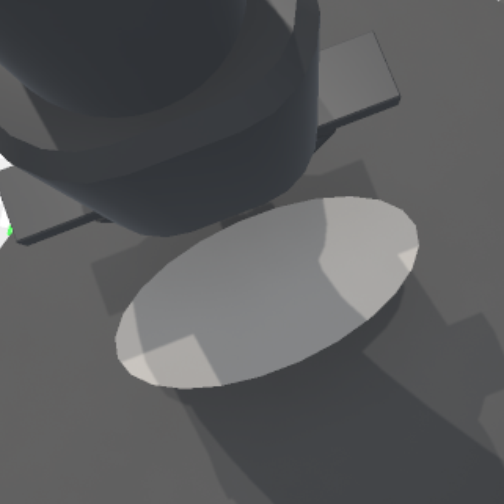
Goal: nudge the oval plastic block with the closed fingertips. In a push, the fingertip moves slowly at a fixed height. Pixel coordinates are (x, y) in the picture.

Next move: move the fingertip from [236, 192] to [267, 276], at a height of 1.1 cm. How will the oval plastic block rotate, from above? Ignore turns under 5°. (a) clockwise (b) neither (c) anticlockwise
b
